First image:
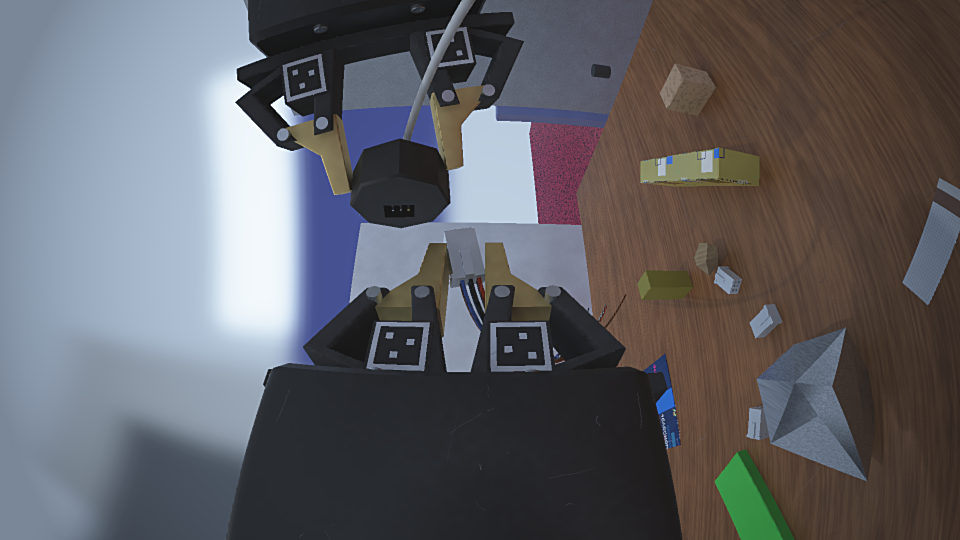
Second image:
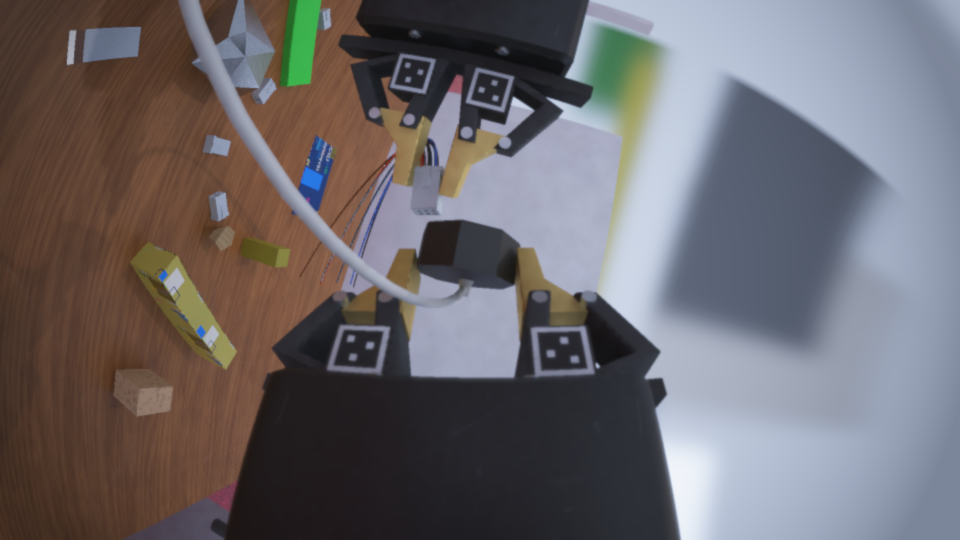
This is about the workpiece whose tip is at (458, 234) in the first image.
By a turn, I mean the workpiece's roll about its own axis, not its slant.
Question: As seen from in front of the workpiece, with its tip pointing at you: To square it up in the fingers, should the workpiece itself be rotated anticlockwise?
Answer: No
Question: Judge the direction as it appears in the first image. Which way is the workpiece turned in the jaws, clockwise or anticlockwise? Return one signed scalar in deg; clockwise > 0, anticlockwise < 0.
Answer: 9
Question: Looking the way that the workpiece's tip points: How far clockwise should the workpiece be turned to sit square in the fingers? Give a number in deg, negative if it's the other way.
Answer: -9
